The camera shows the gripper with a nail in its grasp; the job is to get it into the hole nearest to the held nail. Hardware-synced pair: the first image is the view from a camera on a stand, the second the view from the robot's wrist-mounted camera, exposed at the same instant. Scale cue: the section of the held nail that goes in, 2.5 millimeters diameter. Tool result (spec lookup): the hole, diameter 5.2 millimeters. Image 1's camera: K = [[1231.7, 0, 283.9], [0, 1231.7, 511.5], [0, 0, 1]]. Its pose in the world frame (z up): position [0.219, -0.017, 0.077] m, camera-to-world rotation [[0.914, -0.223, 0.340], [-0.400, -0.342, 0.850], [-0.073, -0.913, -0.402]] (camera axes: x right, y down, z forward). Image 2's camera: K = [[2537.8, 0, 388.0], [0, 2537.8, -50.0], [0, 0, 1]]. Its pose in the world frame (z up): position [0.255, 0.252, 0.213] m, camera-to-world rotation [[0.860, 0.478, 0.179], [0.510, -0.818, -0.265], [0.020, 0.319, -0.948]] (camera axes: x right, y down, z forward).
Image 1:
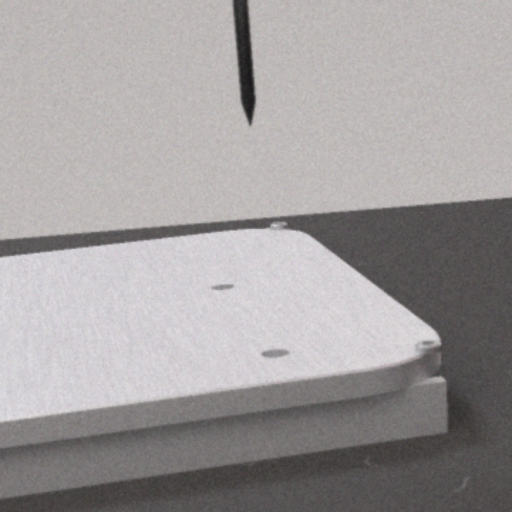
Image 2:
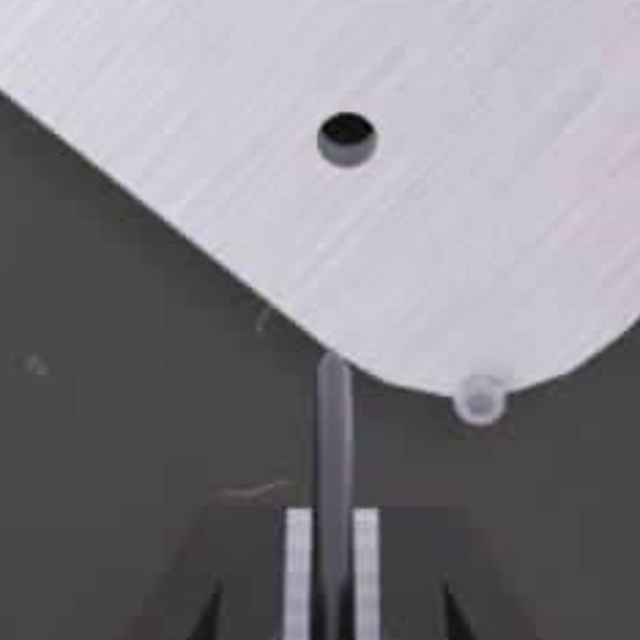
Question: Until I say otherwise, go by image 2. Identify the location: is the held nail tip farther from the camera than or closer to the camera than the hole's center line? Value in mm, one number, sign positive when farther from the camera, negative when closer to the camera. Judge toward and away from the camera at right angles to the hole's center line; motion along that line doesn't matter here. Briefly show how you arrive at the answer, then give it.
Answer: Image 2: leading end at (333, 350), hole at (347, 140)
Image 1: leading end at (250, 126), hole at (275, 353)
Let g be the gap along the axis, d the offset away from image 2's camera, and s the offset to the right in image 2
s ≈ -1.2 mm
In image 2 it looks 14.6 mm out along the axis: 0.39 g + 0.92 d + 0.01 s = 14.6
In image 1 it looks 37.3 mm out along the axis: 0.96 g - 0.17 d + 0.22 s = 37.3
Solving: g = 39.0 mm, d = -0.7 mm
Answer: -0.7
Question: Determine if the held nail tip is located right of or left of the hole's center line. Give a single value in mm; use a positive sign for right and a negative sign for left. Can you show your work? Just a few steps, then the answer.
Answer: Leading end at (333, 350), hole at (347, 140)
Gap along the axis ≈ 39.1 mm
Pushed straight in, it lands at (333, 133)
Its miss has a component of 13.7 px left
Scale that way ≈ 11.81 px/mm
Offset = 13.7 / 11.81 = 1.2 mm
Answer: -1.2
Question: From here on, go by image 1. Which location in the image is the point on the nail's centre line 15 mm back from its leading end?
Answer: (242, 28)
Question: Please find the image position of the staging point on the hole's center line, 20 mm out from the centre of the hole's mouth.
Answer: (266, 240)
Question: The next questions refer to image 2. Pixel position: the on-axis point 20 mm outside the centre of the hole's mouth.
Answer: (348, 241)
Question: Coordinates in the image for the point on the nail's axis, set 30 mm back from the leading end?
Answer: (332, 588)
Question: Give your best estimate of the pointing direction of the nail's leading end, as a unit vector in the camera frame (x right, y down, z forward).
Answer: [-0.02, -0.32, 0.95]
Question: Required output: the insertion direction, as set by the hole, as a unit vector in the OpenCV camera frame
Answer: [-0.02, -0.32, 0.95]
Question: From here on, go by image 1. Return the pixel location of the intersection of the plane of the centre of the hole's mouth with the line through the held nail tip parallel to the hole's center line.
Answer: (269, 354)
